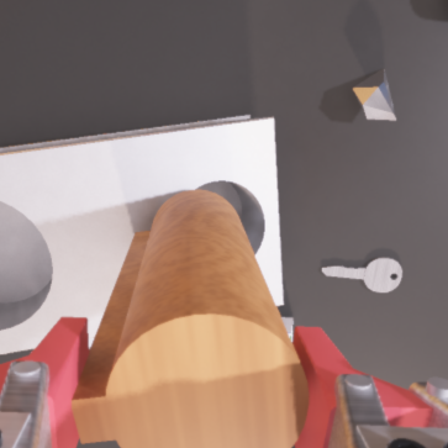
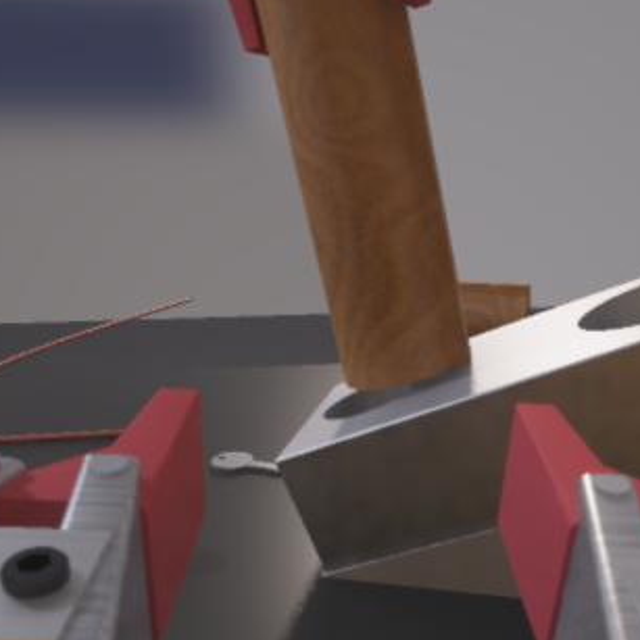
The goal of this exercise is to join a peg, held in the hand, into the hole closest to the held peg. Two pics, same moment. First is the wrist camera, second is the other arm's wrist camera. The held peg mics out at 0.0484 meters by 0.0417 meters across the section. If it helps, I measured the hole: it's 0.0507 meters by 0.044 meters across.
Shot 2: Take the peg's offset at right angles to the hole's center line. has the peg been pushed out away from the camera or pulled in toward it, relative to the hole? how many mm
pulled in toward the camera, 3 mm

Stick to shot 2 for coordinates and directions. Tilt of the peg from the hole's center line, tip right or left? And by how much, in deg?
10 deg left

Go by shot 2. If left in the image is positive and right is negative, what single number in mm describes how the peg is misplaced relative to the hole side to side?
-12 mm
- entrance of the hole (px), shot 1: [220, 229]
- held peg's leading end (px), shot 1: [196, 236]
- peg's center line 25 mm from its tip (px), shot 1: [197, 251]
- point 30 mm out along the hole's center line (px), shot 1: [235, 242]
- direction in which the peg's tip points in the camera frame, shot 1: [-0.01, -0.44, 0.90]
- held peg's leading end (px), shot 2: [399, 372]
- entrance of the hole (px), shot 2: [375, 394]
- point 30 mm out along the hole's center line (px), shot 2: [345, 322]
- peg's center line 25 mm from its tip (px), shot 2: [385, 308]
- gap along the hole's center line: 5 mm
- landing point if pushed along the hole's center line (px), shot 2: [404, 384]
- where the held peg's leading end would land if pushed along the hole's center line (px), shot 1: [194, 234]

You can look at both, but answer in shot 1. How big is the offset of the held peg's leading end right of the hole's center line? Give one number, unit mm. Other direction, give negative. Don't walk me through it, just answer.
-12
